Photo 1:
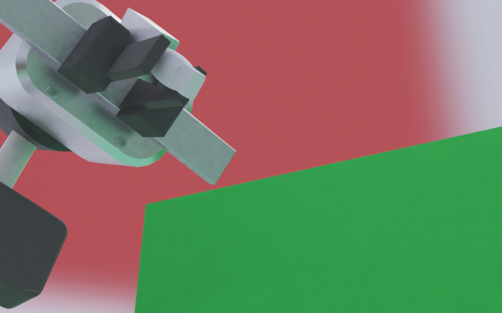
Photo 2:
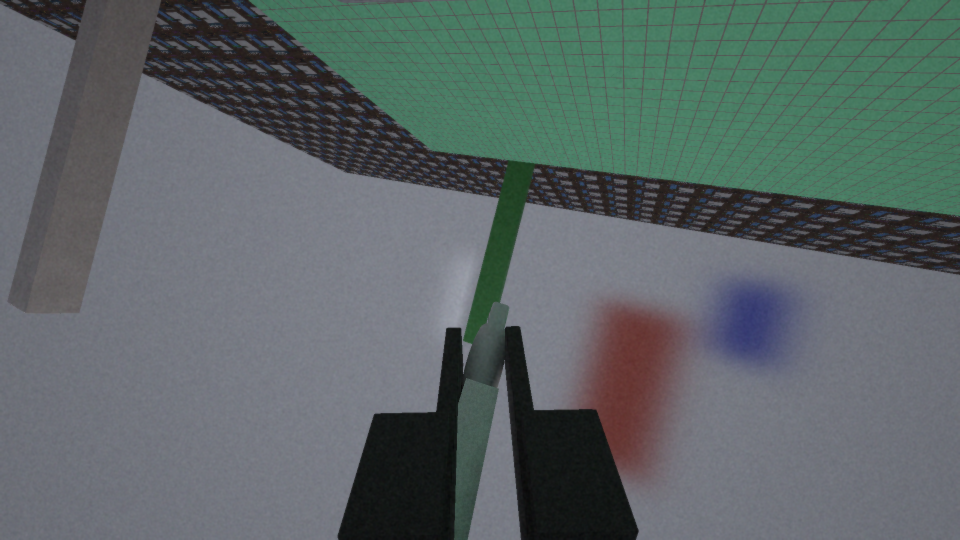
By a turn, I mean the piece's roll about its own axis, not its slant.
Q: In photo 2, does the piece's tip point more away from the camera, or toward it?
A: Away
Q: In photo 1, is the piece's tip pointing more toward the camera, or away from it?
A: Toward
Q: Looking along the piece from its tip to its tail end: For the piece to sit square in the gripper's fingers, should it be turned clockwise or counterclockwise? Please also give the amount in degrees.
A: Clockwise, 13°
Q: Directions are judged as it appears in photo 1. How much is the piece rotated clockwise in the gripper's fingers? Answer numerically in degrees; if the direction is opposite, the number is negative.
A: -13
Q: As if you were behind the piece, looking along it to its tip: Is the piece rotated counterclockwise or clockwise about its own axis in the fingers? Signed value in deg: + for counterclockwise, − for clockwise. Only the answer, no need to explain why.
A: -13
